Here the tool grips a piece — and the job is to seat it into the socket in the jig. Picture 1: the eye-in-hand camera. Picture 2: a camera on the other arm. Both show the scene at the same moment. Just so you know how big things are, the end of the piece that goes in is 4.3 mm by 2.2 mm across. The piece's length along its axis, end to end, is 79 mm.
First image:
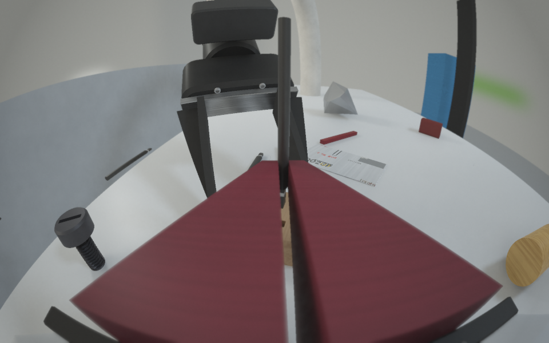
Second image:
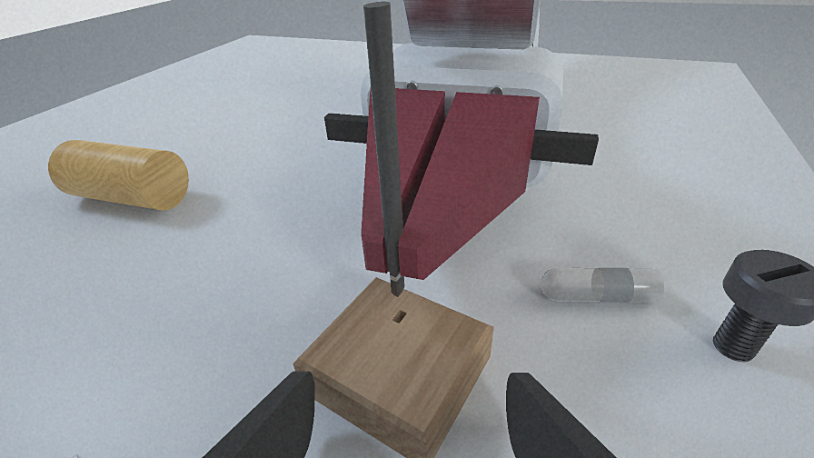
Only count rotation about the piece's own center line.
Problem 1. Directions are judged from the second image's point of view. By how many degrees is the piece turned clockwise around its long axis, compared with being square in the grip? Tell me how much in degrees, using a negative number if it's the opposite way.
+15.6

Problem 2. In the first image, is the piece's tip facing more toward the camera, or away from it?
Away

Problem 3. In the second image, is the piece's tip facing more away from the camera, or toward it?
Away

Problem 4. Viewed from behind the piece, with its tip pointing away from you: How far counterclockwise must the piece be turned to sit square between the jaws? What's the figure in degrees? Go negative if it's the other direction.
+15.6
